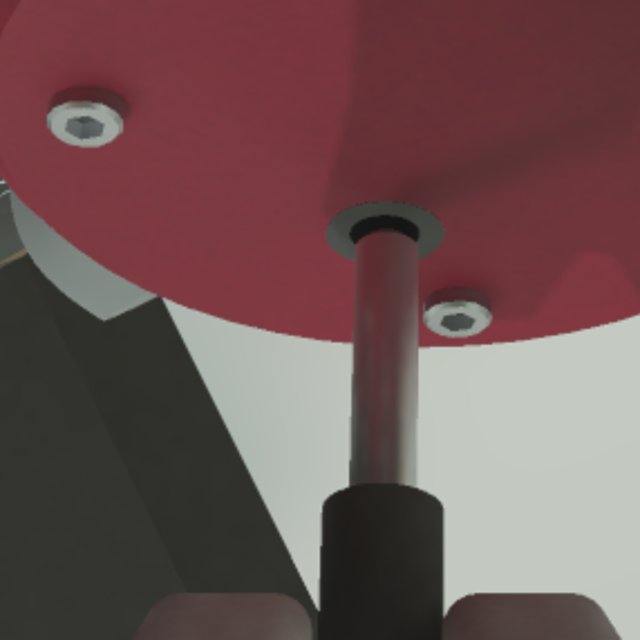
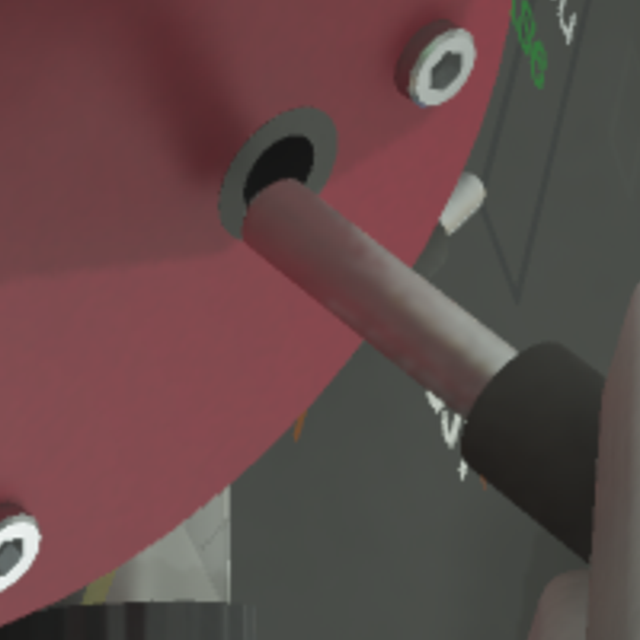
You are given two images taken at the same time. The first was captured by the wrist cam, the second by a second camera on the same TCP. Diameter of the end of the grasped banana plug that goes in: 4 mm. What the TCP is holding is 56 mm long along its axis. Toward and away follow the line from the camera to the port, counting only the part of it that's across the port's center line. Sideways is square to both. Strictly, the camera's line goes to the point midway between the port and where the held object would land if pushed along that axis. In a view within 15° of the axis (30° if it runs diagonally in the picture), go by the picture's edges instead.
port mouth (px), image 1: (384, 233)
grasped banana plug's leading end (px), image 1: (386, 241)
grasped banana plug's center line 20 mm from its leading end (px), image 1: (382, 543)
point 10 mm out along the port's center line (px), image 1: (385, 372)
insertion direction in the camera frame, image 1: [0.00, -0.75, 0.66]
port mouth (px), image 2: (278, 174)
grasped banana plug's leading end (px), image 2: (266, 207)
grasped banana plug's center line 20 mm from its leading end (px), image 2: (547, 430)
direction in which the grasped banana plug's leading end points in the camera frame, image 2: [-0.72, -0.47, 0.51]
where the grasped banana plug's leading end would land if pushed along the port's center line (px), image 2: (234, 184)
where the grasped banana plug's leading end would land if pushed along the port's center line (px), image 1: (386, 209)

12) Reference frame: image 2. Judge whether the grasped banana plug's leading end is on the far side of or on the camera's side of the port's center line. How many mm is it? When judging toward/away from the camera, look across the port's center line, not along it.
camera's side, 2.4 mm

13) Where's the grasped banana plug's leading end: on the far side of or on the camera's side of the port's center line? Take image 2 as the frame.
camera's side

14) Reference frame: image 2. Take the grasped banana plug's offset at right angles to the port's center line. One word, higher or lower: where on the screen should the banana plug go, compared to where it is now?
higher

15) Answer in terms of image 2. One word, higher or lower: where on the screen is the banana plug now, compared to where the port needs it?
lower

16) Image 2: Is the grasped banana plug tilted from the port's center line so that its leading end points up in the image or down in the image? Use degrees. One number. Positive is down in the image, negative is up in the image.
-1
